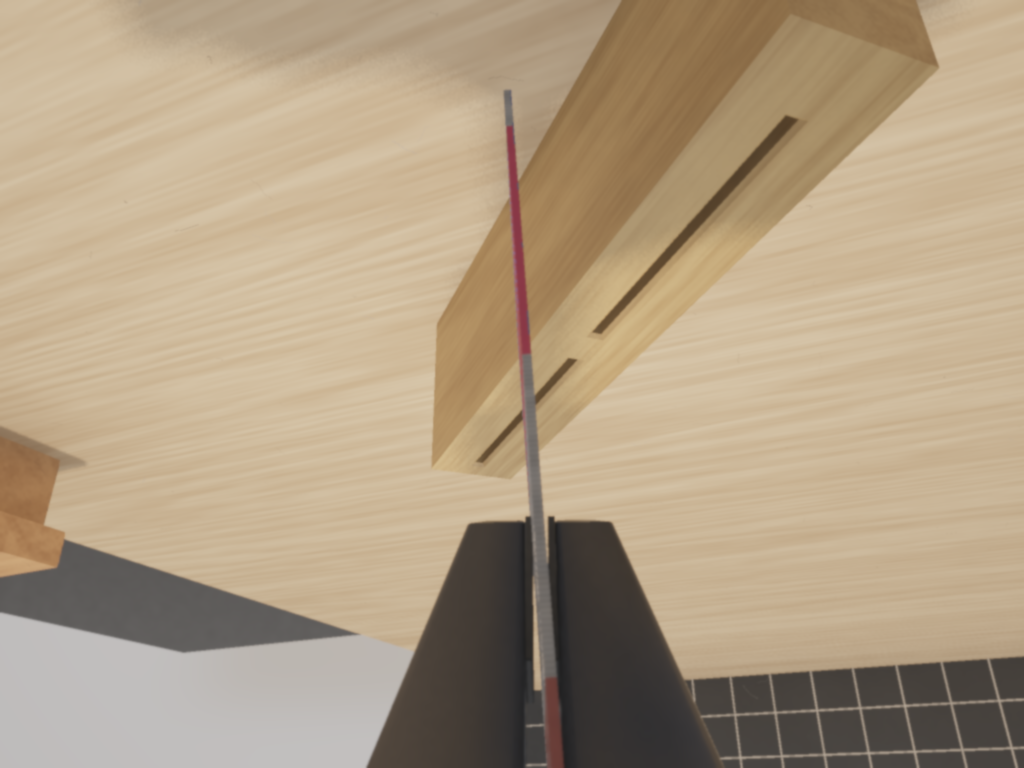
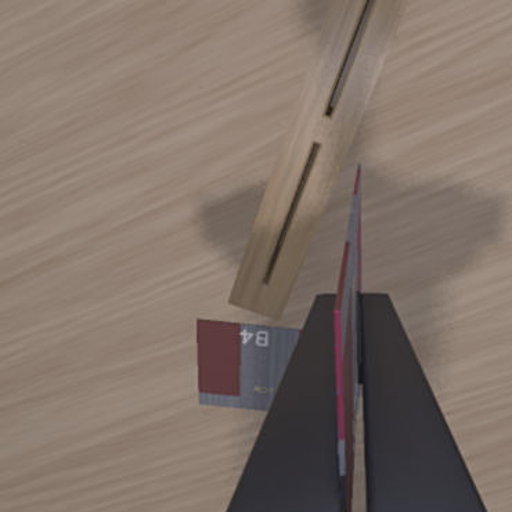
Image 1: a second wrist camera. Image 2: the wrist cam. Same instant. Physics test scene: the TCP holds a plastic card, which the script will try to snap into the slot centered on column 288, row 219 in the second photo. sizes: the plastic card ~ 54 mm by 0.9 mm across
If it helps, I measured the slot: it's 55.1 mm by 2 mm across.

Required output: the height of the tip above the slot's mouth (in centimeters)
0.3
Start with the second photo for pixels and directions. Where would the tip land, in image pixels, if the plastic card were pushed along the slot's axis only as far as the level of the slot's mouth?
[360, 239]
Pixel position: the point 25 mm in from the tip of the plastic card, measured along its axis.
[357, 276]
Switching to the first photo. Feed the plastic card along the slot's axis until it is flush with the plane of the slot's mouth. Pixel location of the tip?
[514, 220]
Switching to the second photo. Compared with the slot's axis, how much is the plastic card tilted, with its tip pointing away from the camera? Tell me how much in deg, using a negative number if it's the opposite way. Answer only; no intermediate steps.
-1
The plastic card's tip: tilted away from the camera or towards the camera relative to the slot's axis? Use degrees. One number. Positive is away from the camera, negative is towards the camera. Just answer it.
-1
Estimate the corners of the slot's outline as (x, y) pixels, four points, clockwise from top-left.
[313, 144], [319, 146], [267, 284], [262, 283]
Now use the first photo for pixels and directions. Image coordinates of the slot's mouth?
[677, 248]
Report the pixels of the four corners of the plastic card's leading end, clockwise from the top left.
[503, 97], [511, 97], [522, 330], [516, 330]
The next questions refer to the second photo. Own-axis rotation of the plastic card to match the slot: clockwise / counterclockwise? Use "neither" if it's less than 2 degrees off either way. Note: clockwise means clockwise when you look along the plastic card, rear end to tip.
clockwise
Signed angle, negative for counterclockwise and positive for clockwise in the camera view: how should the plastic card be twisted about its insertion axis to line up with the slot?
23°
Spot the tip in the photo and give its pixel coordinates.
[360, 242]
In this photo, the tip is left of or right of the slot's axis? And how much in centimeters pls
2.5 cm right
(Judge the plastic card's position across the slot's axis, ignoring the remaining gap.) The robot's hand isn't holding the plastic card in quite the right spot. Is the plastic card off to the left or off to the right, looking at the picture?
It's off to the right.
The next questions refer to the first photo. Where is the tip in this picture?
[514, 236]
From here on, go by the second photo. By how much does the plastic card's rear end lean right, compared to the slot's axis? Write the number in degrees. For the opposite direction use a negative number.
-3
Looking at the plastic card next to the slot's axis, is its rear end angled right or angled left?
left
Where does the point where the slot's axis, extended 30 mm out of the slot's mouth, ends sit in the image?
[273, 256]
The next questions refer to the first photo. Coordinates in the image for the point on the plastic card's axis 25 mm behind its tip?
[525, 393]
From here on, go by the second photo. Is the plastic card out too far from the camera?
Yes
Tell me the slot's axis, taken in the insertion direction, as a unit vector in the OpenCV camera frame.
[0.03, -0.35, 0.94]
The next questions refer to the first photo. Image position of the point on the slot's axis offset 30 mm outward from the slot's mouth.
[699, 430]
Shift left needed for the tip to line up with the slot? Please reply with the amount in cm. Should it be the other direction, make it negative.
-2.3
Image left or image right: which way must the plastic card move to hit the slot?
Image right
